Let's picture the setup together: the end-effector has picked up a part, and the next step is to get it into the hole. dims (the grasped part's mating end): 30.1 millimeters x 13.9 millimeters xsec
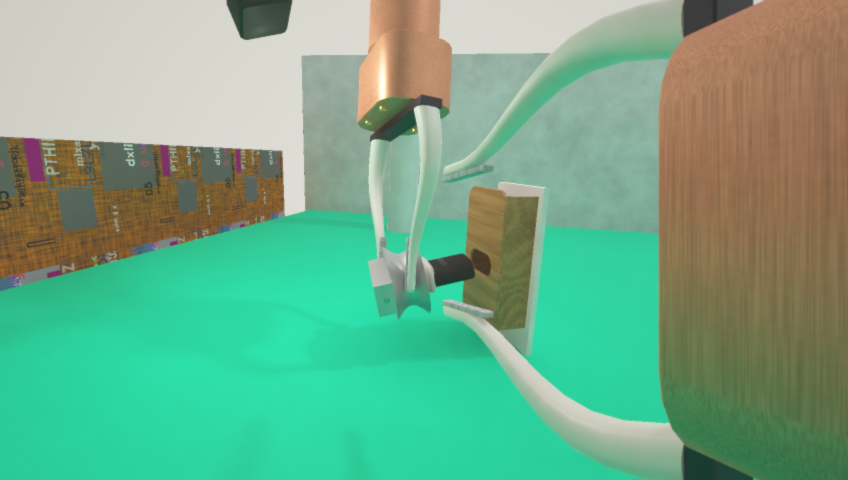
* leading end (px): [468, 265]
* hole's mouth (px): [479, 262]
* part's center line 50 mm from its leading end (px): [400, 280]
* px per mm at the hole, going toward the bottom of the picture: 1.4
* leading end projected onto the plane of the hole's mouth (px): [480, 264]
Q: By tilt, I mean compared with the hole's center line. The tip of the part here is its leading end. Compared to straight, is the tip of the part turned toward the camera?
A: Yes
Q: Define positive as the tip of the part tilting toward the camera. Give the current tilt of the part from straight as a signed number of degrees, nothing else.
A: 11
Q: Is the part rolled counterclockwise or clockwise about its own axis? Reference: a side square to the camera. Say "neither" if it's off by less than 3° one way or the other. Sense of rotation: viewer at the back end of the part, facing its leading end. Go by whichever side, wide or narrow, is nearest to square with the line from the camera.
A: clockwise
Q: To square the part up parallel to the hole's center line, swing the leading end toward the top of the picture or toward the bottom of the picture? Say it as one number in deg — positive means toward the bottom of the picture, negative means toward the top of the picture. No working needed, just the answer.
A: 9
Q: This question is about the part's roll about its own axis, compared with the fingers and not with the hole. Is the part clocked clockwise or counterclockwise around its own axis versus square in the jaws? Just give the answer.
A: clockwise
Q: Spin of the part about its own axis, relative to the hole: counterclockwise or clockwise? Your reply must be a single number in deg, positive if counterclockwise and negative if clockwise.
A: 0
